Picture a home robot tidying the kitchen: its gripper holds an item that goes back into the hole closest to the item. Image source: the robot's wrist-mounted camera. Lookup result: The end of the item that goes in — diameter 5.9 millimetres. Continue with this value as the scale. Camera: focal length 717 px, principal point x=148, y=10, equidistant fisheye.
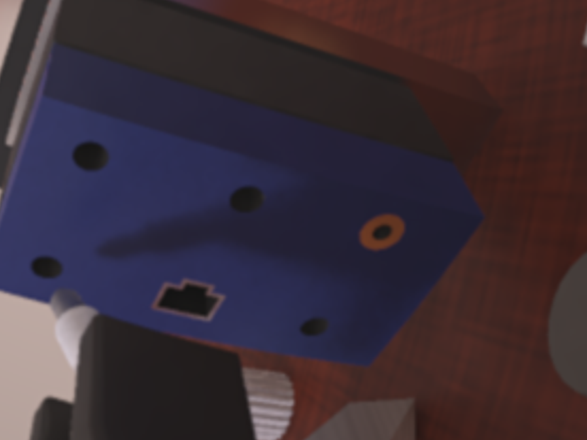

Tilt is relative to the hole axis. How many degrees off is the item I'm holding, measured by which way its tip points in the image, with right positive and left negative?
-19.1°
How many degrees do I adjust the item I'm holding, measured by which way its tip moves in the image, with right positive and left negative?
19.1°
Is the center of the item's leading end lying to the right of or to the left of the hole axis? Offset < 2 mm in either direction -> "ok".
right
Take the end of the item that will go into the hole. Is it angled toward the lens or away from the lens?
Away from the lens
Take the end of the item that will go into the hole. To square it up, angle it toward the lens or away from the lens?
Toward the lens
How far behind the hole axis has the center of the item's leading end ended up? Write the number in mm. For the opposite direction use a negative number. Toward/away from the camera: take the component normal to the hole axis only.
-4.6
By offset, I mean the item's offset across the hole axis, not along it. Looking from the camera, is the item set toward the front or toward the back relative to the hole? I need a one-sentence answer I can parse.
It is set toward the front.
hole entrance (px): x=46, y=267
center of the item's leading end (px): x=60, y=294
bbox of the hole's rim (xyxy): [30, 256, 62, 278]
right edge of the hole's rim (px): x=63, y=269
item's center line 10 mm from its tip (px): x=76, y=322
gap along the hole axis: 11.1 mm
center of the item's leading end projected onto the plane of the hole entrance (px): x=65, y=254
